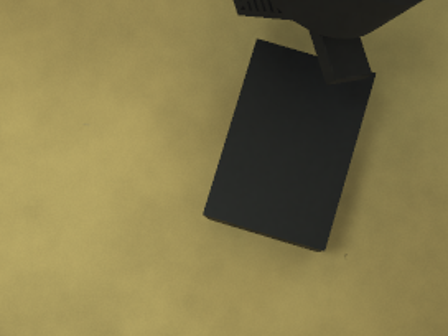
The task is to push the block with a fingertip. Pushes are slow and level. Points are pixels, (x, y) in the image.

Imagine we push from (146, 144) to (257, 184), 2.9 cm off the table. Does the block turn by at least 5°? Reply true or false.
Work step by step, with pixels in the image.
In the image, it goes mostly right.
The center of mass is at (287, 150).
The push's line passes below the center of mass.
Pushing right, below the center of mass, turns it counterclockwise.
Answer: true
